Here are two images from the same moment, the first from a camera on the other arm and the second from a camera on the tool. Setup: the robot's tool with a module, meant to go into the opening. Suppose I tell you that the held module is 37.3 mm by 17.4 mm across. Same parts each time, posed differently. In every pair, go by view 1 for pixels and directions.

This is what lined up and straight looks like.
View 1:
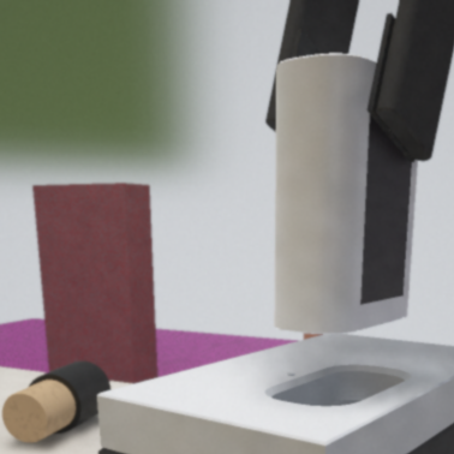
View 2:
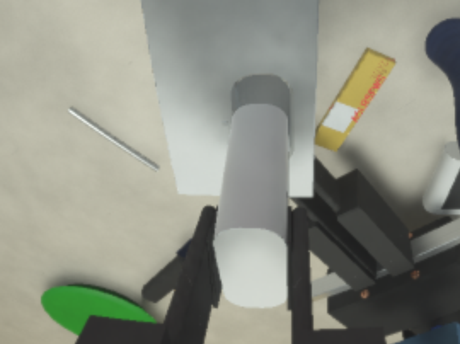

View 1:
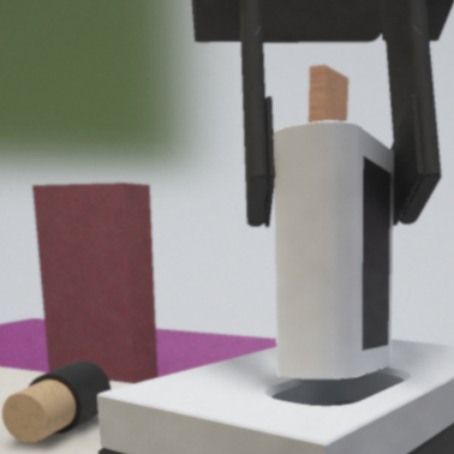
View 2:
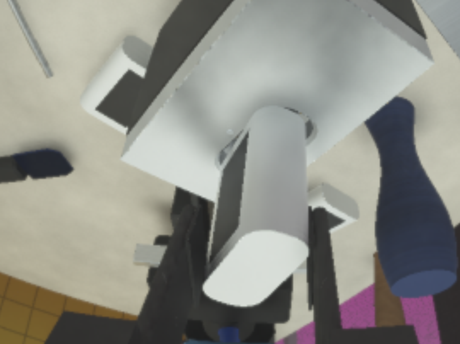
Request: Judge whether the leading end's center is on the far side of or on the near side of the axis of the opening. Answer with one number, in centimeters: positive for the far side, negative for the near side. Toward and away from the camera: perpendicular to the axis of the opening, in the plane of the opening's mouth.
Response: 0.20

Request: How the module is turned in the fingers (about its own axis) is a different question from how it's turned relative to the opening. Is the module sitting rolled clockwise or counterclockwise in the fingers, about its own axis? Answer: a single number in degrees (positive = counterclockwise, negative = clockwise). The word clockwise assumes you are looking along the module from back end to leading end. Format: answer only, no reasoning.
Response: -29
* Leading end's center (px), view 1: [337, 370]
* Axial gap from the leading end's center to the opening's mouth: 0.24 cm

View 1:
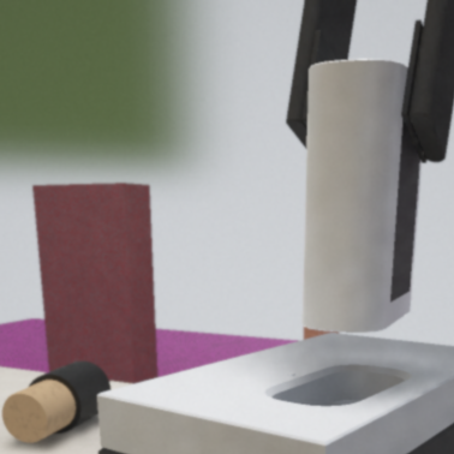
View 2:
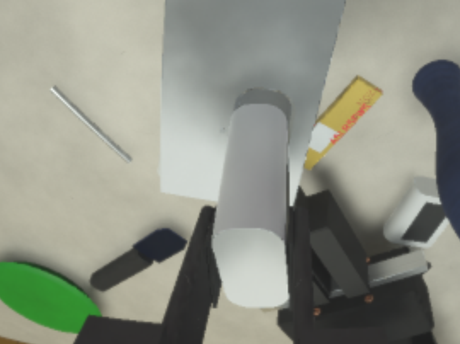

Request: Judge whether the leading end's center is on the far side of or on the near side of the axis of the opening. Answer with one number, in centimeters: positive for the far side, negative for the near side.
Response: 0.49

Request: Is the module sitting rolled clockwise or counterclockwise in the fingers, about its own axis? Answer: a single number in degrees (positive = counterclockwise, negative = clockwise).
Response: 2
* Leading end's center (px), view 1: [359, 317]
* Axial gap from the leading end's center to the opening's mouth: 1.37 cm

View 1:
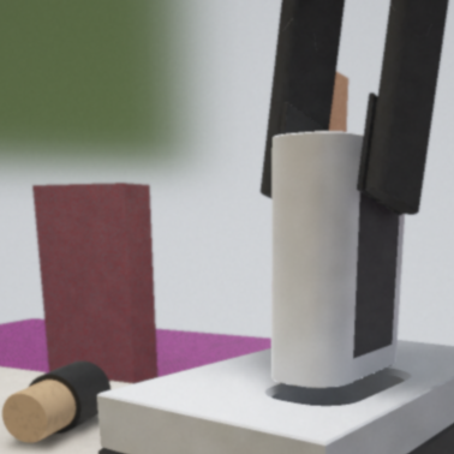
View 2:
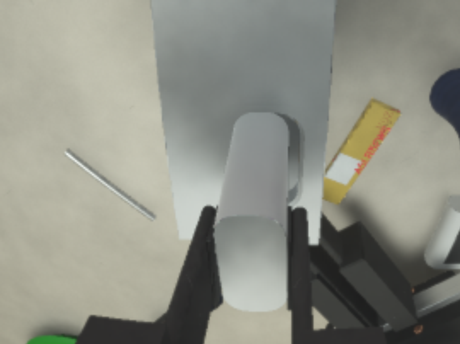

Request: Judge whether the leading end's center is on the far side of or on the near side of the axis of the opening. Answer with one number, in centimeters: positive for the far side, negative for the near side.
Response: 0.45

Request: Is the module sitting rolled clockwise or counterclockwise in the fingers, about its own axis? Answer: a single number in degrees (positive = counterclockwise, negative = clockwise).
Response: 0
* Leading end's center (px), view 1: [336, 369]
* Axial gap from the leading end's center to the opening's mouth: 0.20 cm

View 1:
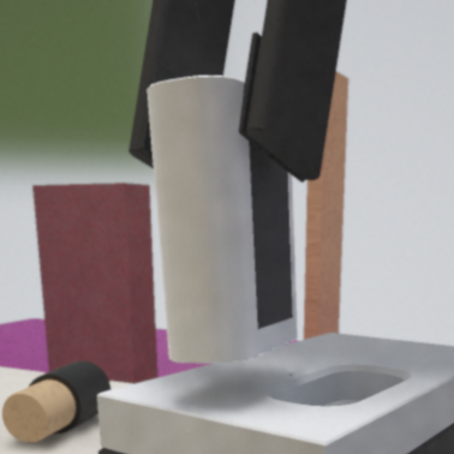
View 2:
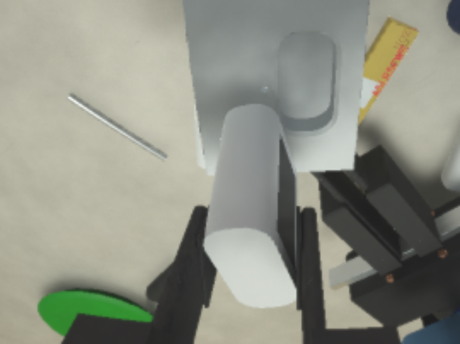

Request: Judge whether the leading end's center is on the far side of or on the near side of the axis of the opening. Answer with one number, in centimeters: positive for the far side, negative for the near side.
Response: -0.68

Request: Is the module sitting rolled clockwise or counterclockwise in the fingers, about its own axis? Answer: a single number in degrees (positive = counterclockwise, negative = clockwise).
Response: 14
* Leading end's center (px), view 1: [238, 347]
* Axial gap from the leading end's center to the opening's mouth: 0.88 cm

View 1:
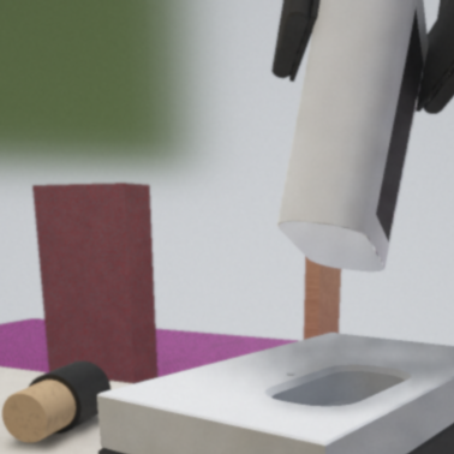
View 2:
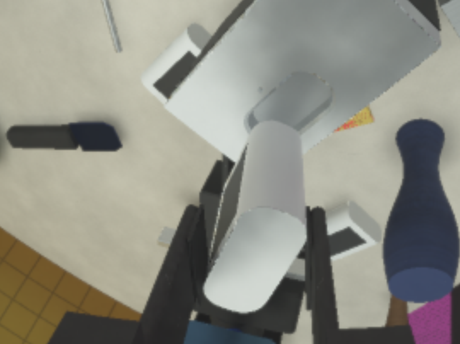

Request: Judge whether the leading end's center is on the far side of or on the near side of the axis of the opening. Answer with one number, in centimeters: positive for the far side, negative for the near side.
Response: -0.42

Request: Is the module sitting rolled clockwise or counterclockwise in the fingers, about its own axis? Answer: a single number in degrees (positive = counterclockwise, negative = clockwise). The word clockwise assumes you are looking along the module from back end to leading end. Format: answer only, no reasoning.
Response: -25
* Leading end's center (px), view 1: [335, 249]
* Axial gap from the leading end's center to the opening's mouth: 2.84 cm
